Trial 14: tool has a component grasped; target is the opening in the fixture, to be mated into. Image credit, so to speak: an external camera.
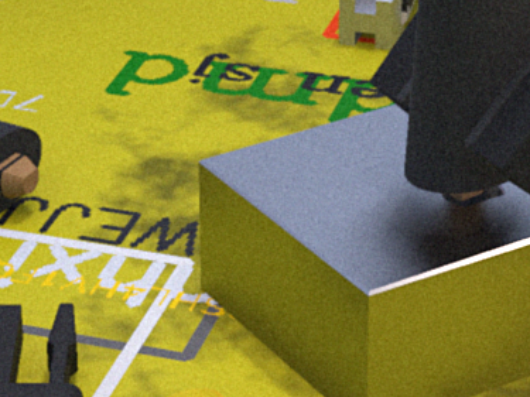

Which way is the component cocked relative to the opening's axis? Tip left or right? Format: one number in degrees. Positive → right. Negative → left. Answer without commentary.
-3.1

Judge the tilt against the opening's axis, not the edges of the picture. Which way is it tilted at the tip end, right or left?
left

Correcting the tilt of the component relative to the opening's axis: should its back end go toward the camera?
No

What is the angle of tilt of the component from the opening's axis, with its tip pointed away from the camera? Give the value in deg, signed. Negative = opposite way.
+4.1

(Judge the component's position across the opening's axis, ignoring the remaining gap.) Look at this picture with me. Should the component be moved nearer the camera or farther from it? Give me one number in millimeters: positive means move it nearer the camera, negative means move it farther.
-1.0 mm

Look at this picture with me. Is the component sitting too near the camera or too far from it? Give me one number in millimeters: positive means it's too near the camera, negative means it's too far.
+1.0 mm
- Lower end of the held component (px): (465, 192)
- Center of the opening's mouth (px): (472, 191)
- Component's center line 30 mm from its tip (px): (481, 42)
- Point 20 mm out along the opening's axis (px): (476, 88)
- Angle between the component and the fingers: 45.4 deg
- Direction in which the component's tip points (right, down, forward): [0.00, 0.88, 0.48]
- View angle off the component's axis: 57.2 deg
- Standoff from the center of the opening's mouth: 0.3 mm
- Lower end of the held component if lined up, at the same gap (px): (472, 190)
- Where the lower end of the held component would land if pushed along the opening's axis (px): (465, 194)
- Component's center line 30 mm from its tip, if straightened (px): (471, 36)
